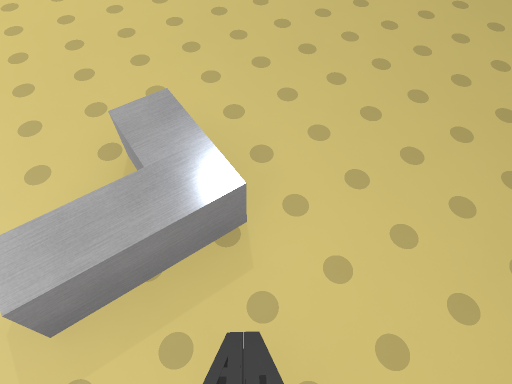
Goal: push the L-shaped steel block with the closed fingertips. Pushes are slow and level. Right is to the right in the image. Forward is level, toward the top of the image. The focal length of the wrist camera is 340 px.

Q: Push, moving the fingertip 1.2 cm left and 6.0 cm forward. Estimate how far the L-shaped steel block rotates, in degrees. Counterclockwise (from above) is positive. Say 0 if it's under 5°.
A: 21
